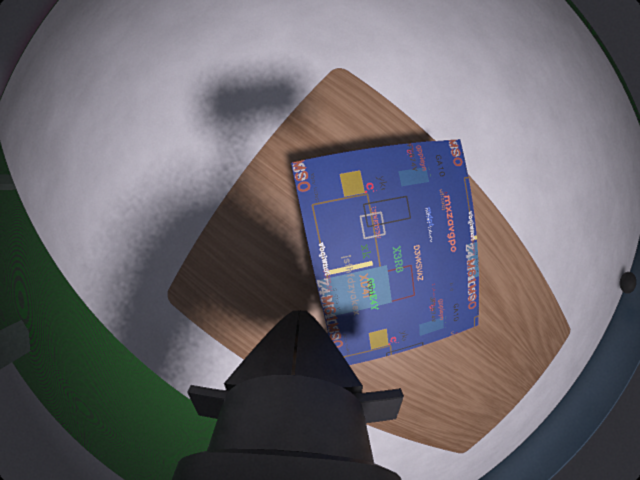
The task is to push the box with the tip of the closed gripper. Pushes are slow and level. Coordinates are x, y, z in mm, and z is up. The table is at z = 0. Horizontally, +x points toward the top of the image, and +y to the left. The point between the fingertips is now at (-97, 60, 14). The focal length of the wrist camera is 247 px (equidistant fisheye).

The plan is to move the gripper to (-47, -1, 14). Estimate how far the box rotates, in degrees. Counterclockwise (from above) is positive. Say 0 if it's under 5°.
0
